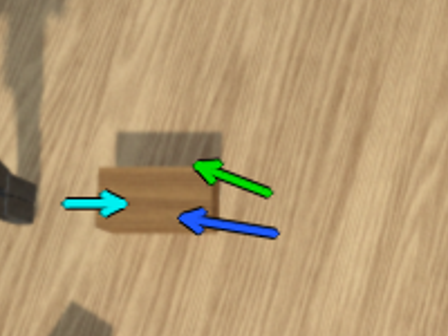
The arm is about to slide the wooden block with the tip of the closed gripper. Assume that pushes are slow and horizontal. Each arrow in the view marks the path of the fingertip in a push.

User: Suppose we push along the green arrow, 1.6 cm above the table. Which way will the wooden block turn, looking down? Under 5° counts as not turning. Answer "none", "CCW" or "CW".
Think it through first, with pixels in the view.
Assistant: The push goes from [268, 192] to [198, 165].
In the view, it goes mostly left.
The center of mass is at [160, 201].
The push's line passes above the center of mass.
Pushing left, above the center of mass, turns it counterclockwise.
Answer: CCW
